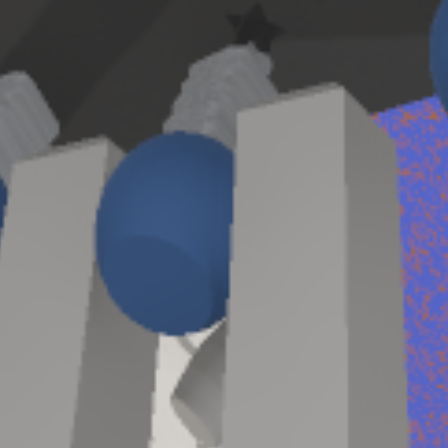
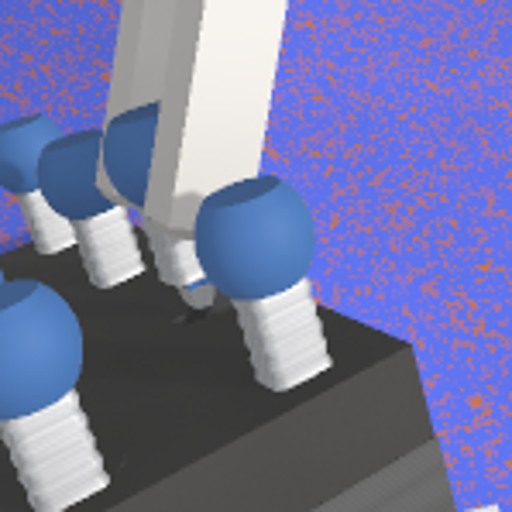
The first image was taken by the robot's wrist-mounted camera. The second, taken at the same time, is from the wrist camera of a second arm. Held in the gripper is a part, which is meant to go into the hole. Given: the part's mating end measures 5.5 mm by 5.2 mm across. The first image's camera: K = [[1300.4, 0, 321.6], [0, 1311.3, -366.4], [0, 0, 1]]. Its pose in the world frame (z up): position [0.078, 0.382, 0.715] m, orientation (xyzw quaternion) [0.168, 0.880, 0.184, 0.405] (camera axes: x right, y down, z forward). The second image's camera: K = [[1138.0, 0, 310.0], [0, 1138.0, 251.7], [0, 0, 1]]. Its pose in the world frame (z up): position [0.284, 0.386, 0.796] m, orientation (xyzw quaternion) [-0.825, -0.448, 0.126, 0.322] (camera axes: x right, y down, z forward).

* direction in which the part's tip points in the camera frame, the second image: [0.25, 0.90, 0.35]
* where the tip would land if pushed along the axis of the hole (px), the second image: [206, 312]
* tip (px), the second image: [203, 303]

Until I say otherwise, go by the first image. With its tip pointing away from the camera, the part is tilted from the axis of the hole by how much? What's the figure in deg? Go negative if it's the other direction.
0
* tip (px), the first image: [250, 56]
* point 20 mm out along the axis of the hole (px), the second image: [154, 195]
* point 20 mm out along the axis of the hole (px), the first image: [200, 161]
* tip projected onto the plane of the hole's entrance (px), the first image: [254, 48]
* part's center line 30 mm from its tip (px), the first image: [161, 277]

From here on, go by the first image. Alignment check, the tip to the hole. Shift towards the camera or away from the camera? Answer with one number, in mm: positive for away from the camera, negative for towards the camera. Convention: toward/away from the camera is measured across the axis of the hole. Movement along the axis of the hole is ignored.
-2.0

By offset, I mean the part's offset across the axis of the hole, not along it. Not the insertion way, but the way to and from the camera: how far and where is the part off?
2.0 mm too far from the camera
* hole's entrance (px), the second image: [193, 315]
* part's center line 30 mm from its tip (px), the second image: [144, 118]
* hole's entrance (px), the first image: [254, 31]

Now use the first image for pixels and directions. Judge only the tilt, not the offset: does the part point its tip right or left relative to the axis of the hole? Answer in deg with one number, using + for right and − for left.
0

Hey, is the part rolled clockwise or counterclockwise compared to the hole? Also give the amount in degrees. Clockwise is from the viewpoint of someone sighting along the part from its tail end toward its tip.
counterclockwise, 5°
